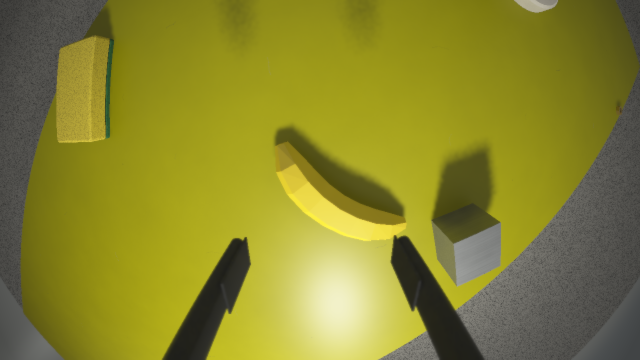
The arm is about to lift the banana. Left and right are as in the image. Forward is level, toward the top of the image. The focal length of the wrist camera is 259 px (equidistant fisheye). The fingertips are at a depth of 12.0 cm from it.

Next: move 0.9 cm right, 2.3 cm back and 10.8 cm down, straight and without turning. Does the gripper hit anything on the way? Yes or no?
Yes

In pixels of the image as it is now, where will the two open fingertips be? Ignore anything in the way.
[290, 211] and [368, 210]

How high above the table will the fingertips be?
-1.3 cm

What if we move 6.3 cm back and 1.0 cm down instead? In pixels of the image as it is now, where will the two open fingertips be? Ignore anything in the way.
[265, 324] and [374, 322]

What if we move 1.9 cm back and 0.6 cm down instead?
[256, 275] and [384, 273]
